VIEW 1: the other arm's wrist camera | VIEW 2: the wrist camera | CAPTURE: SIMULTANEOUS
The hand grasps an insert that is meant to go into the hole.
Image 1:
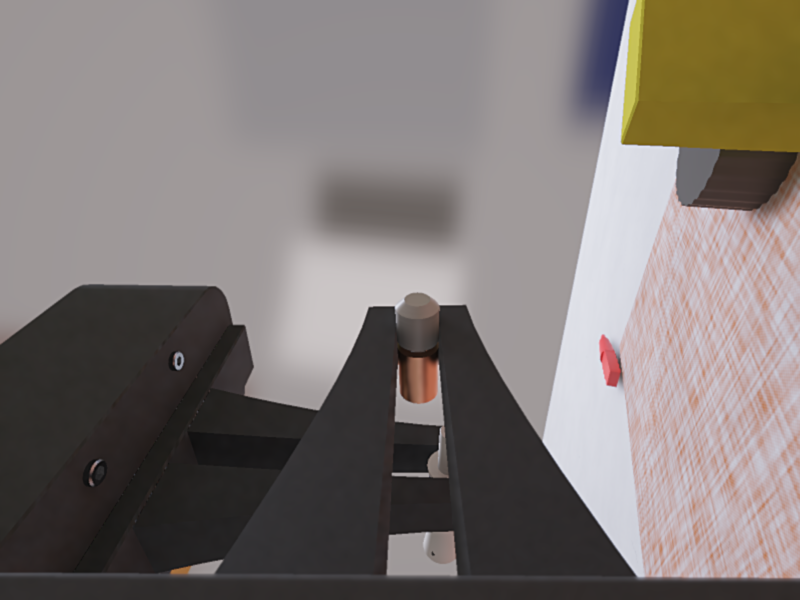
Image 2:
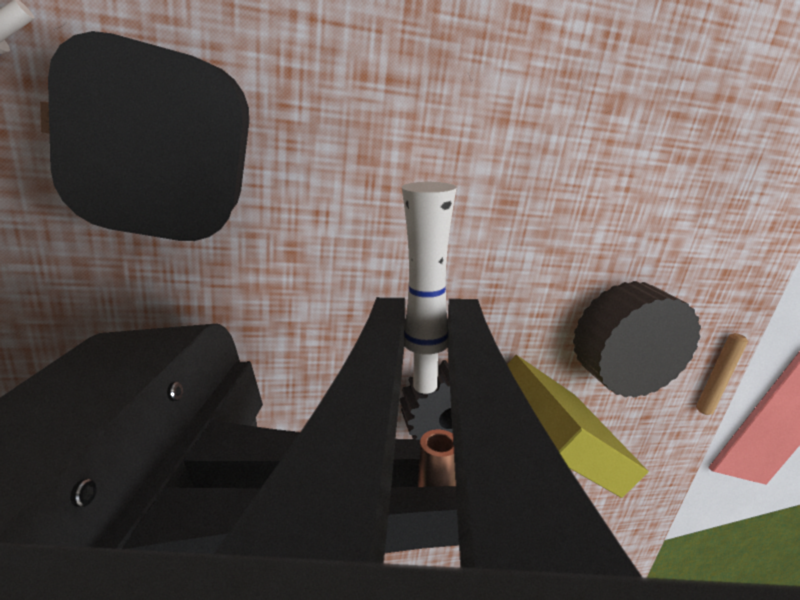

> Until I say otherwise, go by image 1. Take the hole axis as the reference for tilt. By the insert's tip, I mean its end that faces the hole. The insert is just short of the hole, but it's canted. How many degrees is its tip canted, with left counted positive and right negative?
-2.1°
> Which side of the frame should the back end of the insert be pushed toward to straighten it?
Right
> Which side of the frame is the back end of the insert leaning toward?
Left
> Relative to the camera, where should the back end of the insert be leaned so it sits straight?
Away from the camera
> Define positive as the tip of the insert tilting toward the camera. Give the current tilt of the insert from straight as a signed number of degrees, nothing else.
-2.0
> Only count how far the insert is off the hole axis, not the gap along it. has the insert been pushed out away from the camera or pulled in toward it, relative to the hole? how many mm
pulled in toward the camera, 3.4 mm
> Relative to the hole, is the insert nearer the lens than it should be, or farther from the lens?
Nearer
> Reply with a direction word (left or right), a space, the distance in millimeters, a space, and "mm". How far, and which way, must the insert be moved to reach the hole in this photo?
left 7.5 mm
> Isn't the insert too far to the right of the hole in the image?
Yes
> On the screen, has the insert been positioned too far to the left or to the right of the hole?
It has been positioned too far to the right.
